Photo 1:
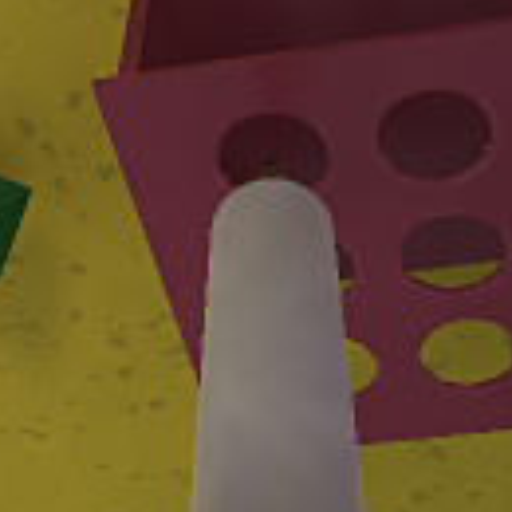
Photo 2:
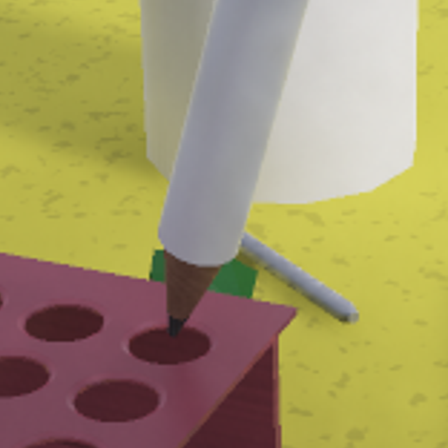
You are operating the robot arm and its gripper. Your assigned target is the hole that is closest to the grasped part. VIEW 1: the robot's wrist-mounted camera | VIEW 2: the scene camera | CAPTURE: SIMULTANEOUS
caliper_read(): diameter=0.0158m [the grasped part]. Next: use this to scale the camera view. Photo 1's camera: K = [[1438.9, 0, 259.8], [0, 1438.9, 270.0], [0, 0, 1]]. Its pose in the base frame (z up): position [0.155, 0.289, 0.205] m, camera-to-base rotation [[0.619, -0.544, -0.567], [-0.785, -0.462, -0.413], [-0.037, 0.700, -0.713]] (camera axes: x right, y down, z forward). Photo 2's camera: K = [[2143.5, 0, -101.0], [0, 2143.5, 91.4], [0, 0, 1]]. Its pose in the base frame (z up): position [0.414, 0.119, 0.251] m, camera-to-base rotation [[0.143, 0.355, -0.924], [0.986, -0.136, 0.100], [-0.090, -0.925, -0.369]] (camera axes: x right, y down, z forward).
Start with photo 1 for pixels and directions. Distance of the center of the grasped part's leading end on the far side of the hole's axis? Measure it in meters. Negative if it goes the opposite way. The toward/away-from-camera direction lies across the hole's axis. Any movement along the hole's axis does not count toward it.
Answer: -0.001
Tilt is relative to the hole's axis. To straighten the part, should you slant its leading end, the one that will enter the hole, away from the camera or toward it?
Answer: toward
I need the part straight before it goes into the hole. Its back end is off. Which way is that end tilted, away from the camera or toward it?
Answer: Toward the camera.
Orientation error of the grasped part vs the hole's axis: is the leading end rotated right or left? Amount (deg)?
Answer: Left, 1.4°
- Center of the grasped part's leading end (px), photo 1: (271, 164)
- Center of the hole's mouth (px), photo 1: (272, 161)
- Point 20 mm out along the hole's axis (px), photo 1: (268, 256)
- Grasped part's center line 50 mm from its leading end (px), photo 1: (274, 326)
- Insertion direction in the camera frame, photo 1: [0.04, -0.70, 0.71]
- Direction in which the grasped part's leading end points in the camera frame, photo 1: [0.00, -0.44, 0.90]
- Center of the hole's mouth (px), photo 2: (169, 340)
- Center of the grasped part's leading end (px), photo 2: (172, 334)
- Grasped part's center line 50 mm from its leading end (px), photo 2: (225, 135)
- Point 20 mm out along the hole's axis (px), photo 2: (164, 250)
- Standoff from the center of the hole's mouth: 0.001 m
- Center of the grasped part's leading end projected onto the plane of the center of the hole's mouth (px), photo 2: (173, 341)
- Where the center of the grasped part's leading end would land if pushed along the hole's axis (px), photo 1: (271, 157)
